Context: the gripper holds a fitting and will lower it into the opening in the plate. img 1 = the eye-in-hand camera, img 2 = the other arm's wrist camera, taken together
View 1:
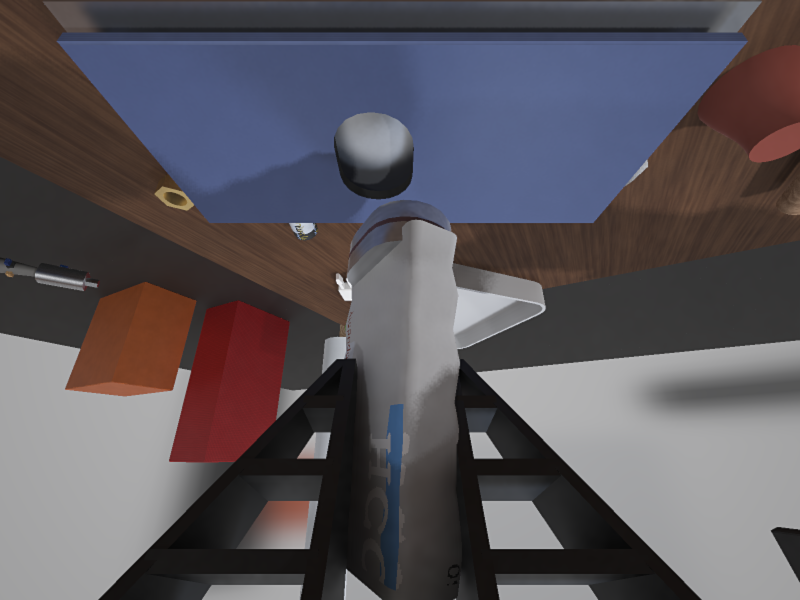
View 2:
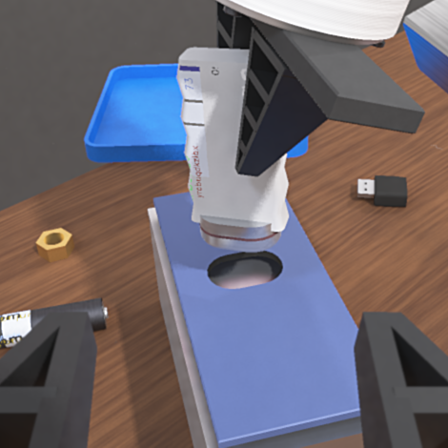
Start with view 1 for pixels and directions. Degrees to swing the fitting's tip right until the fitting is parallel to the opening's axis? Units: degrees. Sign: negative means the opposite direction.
-3
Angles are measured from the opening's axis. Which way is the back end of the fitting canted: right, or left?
It's canted left.
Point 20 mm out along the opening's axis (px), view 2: (243, 224)
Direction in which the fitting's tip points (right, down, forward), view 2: [0.06, 0.85, 0.52]
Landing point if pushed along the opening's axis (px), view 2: (242, 280)
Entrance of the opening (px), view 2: (245, 268)
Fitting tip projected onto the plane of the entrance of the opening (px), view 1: (399, 169)
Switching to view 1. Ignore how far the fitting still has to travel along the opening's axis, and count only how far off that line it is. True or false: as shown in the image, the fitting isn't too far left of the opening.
True
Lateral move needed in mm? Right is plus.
-6.1 mm
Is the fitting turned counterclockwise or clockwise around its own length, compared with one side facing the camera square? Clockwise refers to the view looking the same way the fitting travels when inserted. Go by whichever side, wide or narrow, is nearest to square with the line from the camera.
Clockwise
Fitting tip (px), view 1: (399, 235)
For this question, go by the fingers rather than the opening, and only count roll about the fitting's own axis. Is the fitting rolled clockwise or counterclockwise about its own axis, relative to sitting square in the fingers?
Clockwise
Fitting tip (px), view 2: (240, 234)
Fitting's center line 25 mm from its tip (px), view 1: (393, 337)
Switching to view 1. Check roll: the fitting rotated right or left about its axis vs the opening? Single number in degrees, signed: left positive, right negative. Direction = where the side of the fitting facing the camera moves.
-30
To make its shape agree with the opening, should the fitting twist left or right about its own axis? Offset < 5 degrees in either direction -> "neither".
Left
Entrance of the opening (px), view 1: (375, 162)
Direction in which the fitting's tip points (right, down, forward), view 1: [0.05, -0.92, 0.40]
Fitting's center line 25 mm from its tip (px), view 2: (237, 170)
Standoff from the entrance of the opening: 20.5 mm
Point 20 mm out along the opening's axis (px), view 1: (372, 227)
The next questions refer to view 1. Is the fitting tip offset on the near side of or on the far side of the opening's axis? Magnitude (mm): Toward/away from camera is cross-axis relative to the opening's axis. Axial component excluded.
Far side, 2.1 mm
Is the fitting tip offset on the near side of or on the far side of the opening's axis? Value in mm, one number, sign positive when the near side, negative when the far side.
-2.1
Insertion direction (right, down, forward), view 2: [0.05, 0.83, 0.56]
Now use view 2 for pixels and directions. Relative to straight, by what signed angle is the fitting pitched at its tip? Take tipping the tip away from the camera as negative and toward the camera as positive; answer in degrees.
+3°
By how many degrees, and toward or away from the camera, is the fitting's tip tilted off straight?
3 degrees, toward the camera.
